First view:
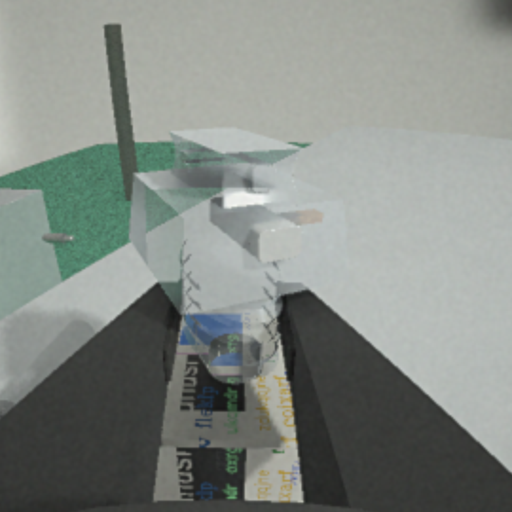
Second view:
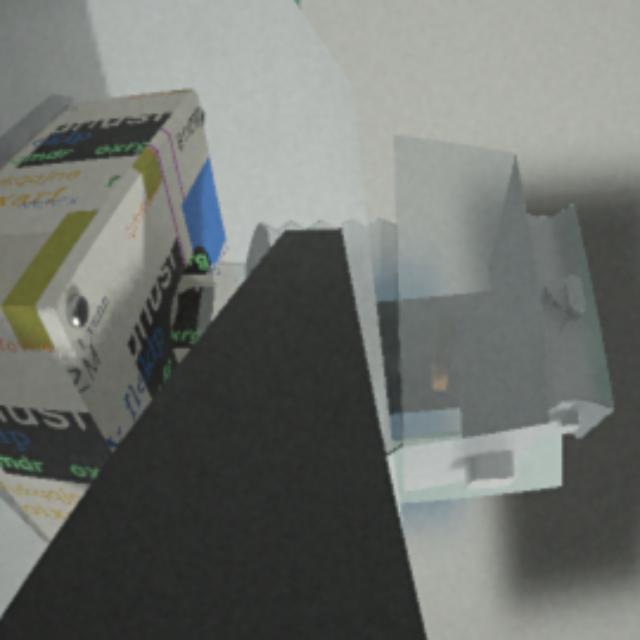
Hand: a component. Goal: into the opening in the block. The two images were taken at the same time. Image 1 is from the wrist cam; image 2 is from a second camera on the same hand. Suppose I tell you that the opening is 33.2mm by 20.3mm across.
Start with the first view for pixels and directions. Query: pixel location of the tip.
[227, 358]

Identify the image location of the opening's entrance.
[235, 356]

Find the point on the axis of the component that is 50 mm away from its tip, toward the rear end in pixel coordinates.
[228, 222]

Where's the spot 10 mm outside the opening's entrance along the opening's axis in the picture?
[235, 334]

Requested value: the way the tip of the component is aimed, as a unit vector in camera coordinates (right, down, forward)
[0.00, 0.90, 0.44]

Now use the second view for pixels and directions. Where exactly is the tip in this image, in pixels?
[211, 333]

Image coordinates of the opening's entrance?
[194, 306]

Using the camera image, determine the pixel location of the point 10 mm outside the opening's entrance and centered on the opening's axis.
[236, 305]

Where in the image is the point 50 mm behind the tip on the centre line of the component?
[455, 327]

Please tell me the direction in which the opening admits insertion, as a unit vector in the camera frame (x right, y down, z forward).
[-1.00, 0.03, -0.02]

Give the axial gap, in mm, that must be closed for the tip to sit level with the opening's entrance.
7 mm

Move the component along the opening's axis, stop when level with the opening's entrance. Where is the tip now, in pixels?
[178, 333]

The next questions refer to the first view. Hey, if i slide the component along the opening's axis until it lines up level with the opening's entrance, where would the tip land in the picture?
[227, 375]

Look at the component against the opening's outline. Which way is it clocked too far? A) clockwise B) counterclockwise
B

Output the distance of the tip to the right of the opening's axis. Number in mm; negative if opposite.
-3

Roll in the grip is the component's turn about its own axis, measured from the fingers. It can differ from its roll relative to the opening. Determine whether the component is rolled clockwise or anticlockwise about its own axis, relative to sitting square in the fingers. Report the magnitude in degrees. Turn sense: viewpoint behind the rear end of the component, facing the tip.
Anticlockwise, 24.0°

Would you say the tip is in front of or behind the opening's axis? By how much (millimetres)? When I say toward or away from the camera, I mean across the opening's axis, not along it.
In front, 12 mm
